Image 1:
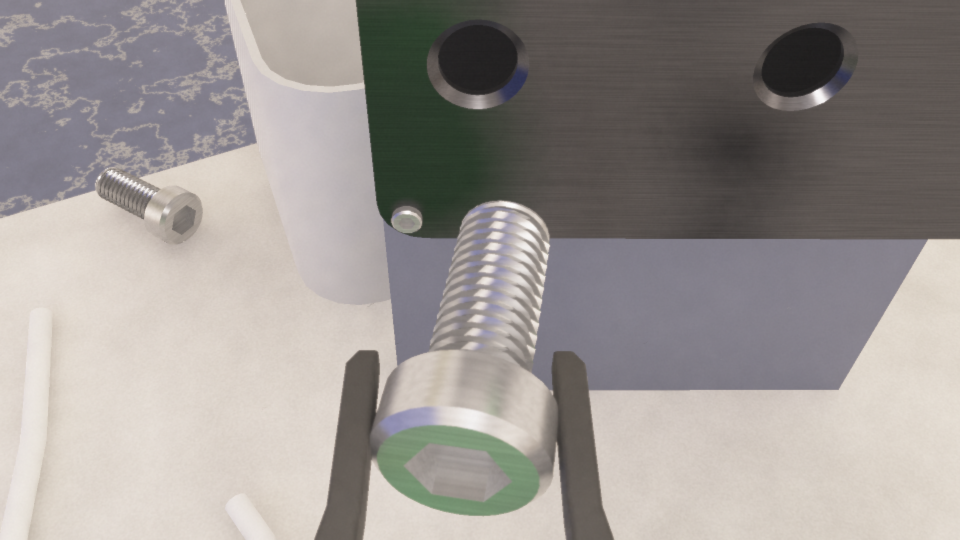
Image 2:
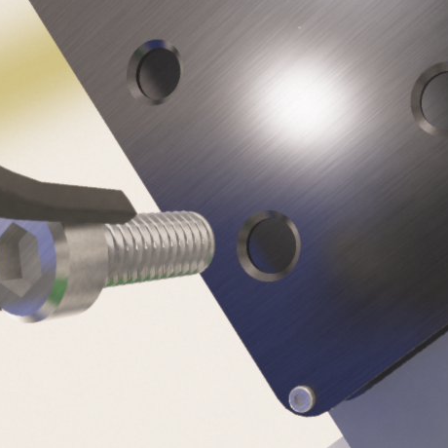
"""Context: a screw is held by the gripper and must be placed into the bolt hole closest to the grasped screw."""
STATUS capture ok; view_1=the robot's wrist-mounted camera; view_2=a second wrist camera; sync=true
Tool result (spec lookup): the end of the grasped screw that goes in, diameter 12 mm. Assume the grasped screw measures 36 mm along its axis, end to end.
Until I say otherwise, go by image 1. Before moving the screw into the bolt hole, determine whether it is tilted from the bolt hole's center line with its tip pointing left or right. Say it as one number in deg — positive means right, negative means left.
10
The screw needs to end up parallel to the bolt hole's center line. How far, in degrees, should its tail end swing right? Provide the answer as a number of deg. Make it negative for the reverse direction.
10
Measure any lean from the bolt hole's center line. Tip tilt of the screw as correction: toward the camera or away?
As correction, the tip should be tilted 3° toward the camera.
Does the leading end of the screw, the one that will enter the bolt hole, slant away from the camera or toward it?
away
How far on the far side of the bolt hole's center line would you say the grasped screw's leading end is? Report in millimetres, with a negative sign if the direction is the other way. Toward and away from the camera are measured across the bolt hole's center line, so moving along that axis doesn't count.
2
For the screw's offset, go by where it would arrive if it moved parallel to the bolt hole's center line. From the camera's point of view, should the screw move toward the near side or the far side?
Toward the near side.
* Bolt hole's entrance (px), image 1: [478, 66]
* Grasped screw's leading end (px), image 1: [505, 233]
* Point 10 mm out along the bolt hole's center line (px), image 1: [478, 103]
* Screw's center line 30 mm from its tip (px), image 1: [466, 426]
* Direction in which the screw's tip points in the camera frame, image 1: [0.15, -0.69, 0.70]
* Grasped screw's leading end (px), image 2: [191, 243]
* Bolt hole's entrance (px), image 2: [268, 245]
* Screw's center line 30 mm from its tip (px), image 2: [50, 256]
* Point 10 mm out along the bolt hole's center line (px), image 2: [246, 245]
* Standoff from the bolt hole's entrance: 36 mm
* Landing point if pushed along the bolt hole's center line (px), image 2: [282, 244]
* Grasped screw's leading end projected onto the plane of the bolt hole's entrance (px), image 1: [497, 76]
